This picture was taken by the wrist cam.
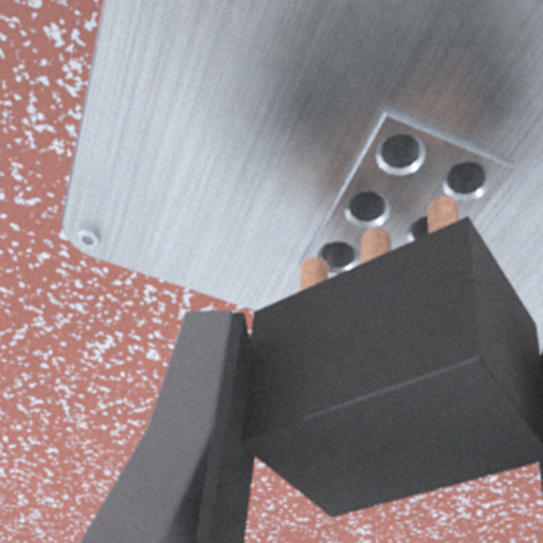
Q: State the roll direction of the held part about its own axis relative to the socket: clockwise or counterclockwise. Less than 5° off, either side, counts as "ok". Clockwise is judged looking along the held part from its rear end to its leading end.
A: clockwise
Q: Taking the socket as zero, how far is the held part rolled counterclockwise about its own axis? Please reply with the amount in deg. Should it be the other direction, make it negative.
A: -33
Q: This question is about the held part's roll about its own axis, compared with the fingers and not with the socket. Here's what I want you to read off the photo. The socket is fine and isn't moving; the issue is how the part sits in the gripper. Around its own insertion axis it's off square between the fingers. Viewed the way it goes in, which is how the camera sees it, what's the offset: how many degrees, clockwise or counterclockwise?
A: 30 degrees counterclockwise
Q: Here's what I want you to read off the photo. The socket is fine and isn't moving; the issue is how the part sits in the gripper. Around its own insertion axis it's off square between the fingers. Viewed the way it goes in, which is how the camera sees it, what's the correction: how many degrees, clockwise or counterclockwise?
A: 30 degrees clockwise
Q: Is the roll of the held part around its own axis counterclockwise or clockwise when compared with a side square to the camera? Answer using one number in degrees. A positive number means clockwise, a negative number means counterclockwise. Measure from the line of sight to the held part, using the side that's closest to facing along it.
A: -29
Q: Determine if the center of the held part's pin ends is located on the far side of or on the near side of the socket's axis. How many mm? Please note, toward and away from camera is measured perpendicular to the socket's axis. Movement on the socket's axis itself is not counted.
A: 2.0 mm to the far side
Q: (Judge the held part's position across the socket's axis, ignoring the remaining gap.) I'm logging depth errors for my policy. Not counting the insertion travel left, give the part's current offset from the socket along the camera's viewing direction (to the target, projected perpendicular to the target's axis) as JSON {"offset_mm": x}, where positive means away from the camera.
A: {"offset_mm": 2.0}
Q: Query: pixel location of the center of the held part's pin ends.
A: (394, 262)
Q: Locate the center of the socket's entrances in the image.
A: (398, 221)
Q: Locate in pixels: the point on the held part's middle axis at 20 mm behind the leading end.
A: (393, 353)
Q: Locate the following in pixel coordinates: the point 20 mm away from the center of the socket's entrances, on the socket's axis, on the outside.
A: (398, 306)
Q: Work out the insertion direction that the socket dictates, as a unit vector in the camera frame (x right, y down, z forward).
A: [0.07, -0.81, 0.58]
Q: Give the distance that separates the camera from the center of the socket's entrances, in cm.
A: 14.0 cm
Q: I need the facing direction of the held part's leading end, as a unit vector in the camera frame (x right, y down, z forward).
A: [0.07, -0.81, 0.58]
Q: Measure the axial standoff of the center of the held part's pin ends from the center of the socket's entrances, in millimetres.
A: 8.0
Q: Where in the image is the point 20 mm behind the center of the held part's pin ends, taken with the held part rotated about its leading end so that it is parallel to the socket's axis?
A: (393, 353)
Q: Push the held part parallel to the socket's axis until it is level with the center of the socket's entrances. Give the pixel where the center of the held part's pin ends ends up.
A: (394, 230)
